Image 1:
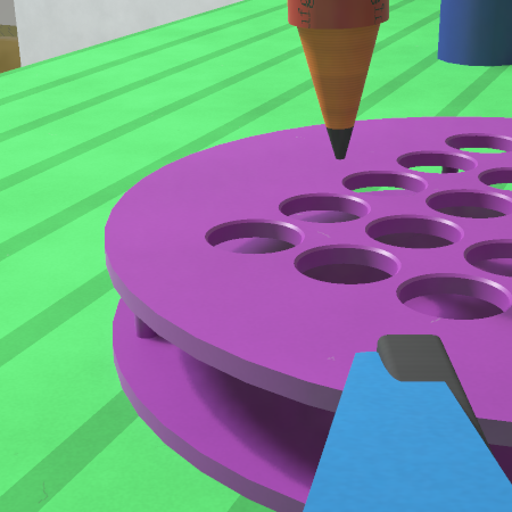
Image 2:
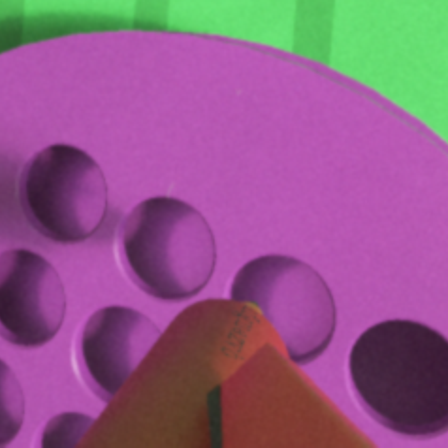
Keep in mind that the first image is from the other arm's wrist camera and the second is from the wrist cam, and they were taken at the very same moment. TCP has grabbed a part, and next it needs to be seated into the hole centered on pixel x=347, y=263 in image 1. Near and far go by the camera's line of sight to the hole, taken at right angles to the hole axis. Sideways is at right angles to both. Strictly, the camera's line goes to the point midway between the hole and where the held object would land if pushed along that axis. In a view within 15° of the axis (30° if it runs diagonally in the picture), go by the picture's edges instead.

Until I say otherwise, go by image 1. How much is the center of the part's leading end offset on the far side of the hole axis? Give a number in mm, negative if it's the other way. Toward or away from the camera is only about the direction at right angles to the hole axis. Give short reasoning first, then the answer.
Image 1: leading end at (340, 158), hole at (347, 263)
Image 2: leading end at (253, 306), hole at (278, 310)
Let g be the gap along the axis, d the offset away from image 1's camera, and s the offset to the right in image 1
s ≈ -1.9 mm
In image 1 it looks 18.7 mm out along the axis: 0.93 g + 0.37 d = 18.7
In image 2 it looks -3.6 mm across the axis (right is positive): 0.61 d - 0.8 s = -3.6
Solving: g = 23.4 mm, d = -8.4 mm
Answer: -8.4

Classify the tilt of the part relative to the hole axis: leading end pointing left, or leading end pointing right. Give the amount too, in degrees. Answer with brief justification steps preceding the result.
Leading end at (340, 158)
20 mm back along its center line: (338, 43)
If it were straight, that would be at (343, 42)
The difference has a component of 5.0 px left
At about 5.91 px/mm, that's 5.0 / 5.91 = 0.8 mm
Its rear end leans asin(0.8 / 20) = 2° that way, so its leading end points right
Answer: Right, 2 deg

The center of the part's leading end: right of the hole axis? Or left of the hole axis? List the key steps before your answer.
Leading end at (340, 158), hole at (347, 263)
Gap along the axis ≈ 23.6 mm
Pushed straight in, it lands at (336, 279)
Its miss has a component of 10.1 px left
Scale that way ≈ 5.18 px/mm
Offset = 10.1 / 5.18 = 1.9 mm
Answer: Left

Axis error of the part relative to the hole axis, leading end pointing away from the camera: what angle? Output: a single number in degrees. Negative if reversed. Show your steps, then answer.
Leading end at (340, 158)
20 mm back along its center line: (338, 43)
If it were straight, that would be at (343, 42)
The difference has a component of 0.5 px toward the camera
At about 1.02 px/mm, that's 0.5 / 1.02 = 0.5 mm
Its rear end leans asin(0.5 / 20) = 1° that way, so its leading end points away from the camera
Answer: 1
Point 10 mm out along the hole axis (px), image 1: (349, 215)
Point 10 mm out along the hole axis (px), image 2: (268, 330)
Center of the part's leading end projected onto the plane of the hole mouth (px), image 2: (277, 262)
